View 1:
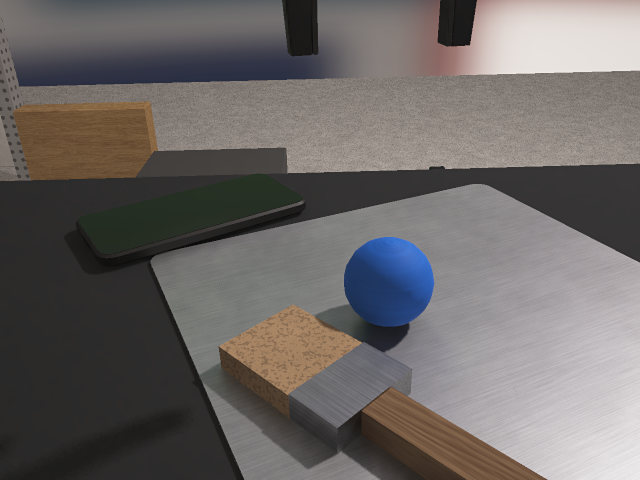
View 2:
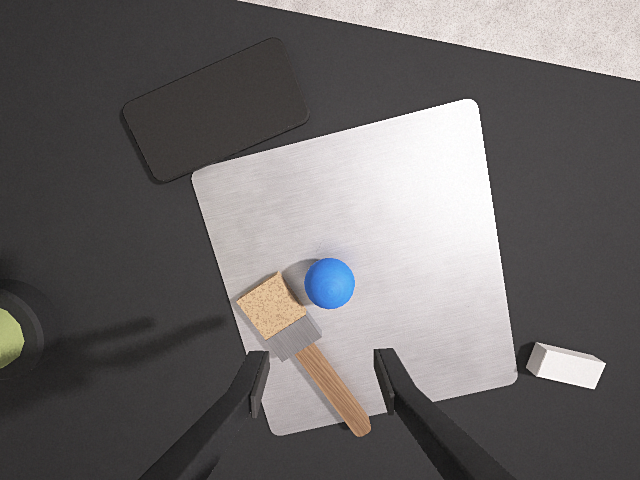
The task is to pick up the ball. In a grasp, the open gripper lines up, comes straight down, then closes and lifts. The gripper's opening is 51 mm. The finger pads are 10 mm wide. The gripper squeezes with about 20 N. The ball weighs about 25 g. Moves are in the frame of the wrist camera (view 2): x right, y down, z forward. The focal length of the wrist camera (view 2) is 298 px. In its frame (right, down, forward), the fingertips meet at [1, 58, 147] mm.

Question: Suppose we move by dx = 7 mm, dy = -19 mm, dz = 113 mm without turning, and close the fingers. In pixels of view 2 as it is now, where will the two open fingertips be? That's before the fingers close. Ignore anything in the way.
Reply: [300, 285] and [358, 284]

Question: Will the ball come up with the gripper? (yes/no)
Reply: yes
